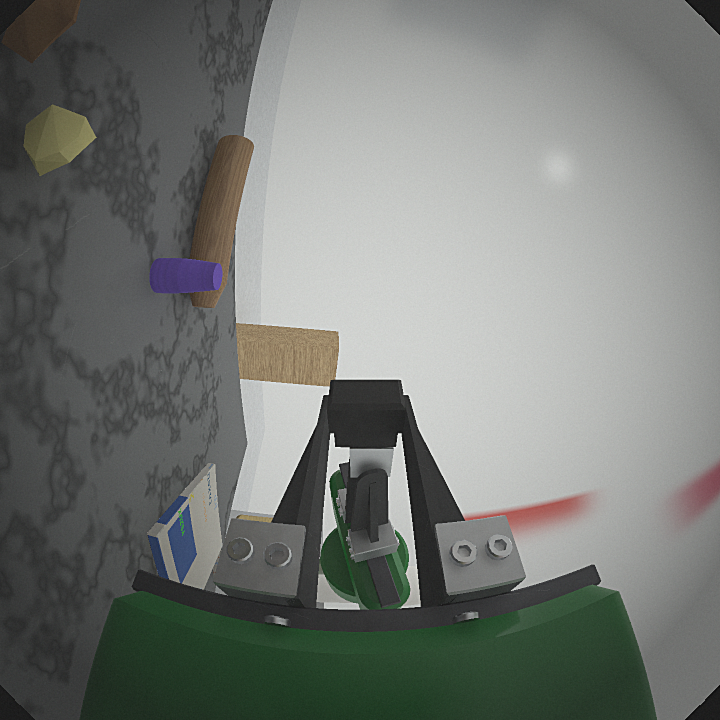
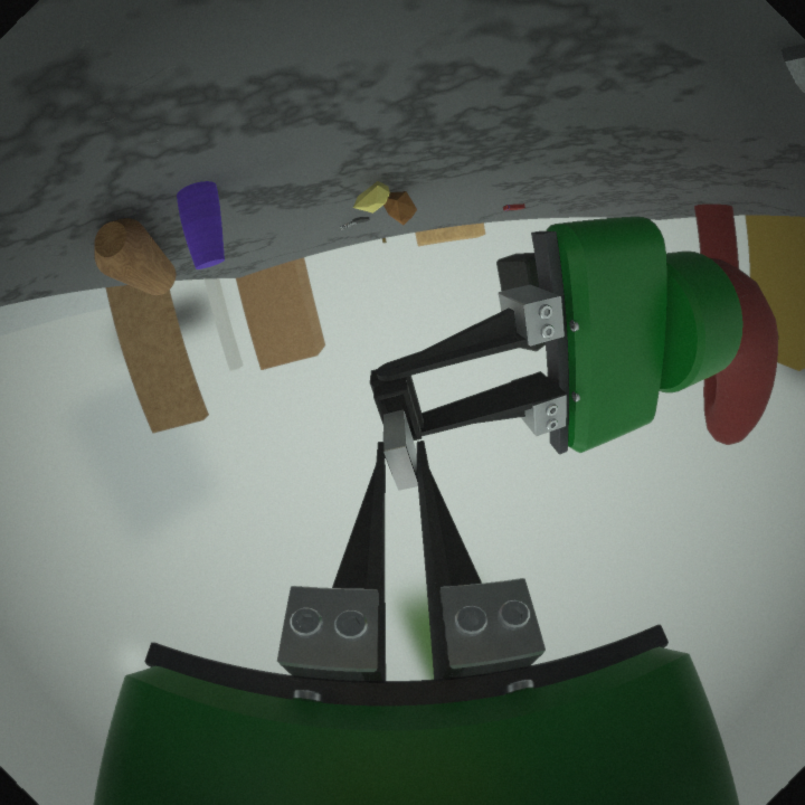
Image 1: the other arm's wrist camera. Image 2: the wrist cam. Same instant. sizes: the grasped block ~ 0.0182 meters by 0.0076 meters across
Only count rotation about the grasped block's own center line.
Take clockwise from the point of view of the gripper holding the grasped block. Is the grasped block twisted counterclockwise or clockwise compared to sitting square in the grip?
counterclockwise
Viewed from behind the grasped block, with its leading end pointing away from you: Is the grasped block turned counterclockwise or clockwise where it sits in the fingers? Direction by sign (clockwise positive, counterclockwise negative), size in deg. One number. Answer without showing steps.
-14.8
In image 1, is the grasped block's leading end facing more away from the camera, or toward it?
toward
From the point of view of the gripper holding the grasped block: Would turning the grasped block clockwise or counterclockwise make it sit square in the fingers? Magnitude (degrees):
clockwise, 14.8°
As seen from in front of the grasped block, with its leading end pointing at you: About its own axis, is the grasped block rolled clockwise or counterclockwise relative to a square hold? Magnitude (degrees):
clockwise, 14.8°
